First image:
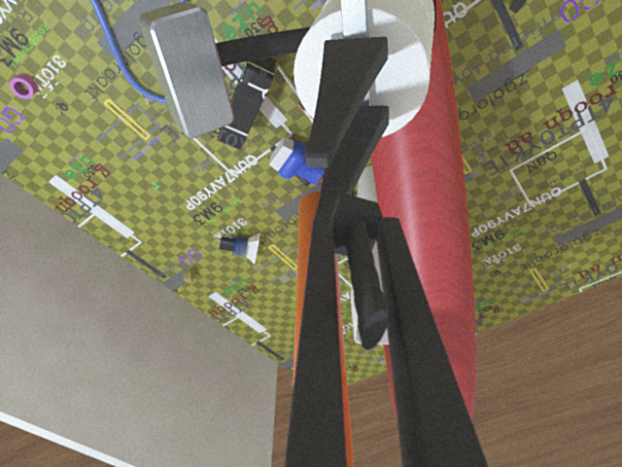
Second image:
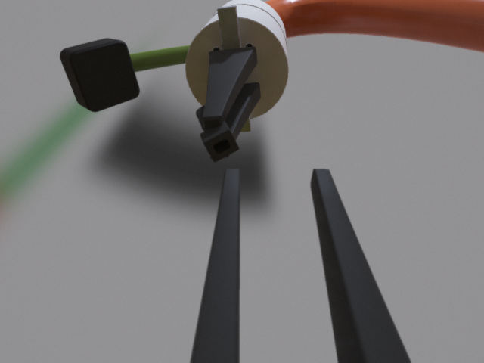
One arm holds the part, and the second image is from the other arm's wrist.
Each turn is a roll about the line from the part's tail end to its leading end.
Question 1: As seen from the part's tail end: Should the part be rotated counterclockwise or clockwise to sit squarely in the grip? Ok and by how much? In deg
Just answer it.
16 degrees counterclockwise
